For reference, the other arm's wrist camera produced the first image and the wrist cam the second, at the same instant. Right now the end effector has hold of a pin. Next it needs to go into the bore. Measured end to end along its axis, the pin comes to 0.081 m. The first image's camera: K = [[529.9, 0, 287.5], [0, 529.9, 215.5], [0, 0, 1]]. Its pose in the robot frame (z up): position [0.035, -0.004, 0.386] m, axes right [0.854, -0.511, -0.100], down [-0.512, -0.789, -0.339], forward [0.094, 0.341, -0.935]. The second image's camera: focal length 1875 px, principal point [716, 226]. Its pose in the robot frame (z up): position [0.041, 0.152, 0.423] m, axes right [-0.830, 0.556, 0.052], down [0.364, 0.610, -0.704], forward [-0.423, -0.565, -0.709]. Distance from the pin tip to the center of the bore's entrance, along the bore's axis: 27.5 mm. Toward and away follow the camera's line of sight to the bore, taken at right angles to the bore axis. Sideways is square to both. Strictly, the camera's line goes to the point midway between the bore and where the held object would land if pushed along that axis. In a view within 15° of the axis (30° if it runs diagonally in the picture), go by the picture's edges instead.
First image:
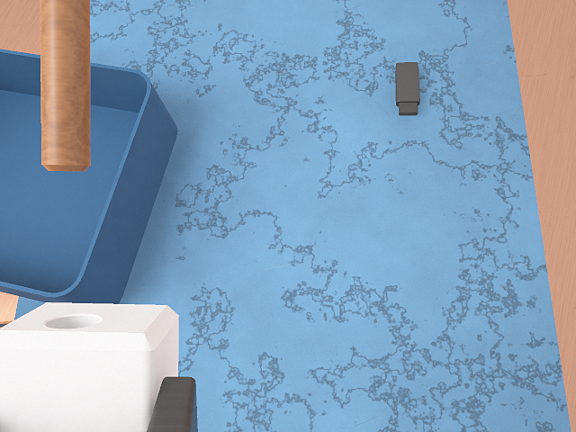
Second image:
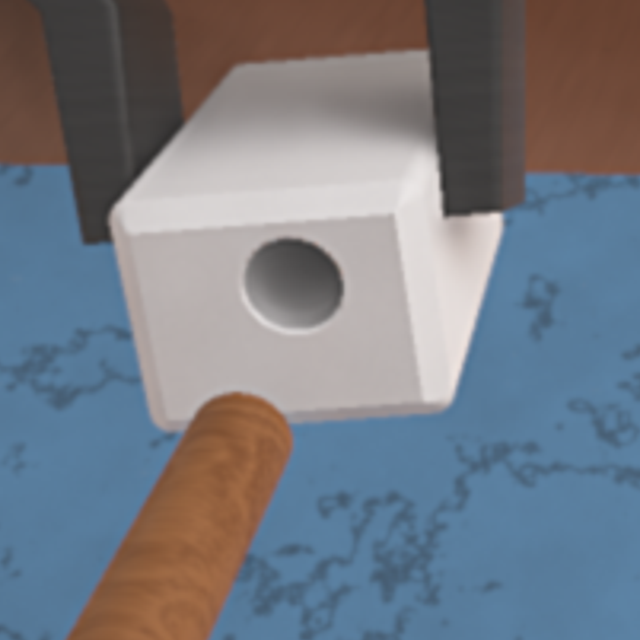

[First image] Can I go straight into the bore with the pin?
Not yet. Shift the pin 1.0 mm right and 1.9 mm toward the camera. Then guide it straight in.
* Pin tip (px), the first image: [66, 171]
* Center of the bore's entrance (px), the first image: [73, 320]
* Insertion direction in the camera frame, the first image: [-0.03, 1.00, 0.08]
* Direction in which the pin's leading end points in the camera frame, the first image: [-0.03, 1.00, 0.08]
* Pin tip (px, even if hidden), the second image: [244, 432]
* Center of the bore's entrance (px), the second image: [293, 285]
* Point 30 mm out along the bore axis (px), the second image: [213, 432]
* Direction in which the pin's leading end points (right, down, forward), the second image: [0.00, -0.36, 0.93]
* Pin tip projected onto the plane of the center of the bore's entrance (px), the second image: [312, 298]
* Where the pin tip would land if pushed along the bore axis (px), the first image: [67, 318]
